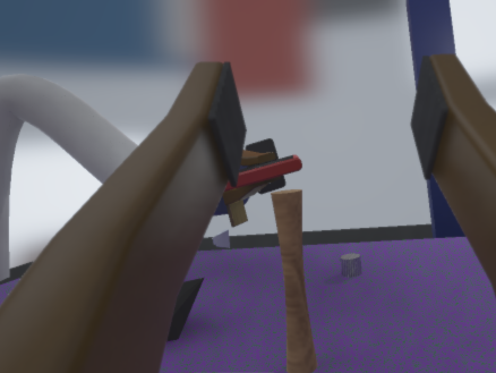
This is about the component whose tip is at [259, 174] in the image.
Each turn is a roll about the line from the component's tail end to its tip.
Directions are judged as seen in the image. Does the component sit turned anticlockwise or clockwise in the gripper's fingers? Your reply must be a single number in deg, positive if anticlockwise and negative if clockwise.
0
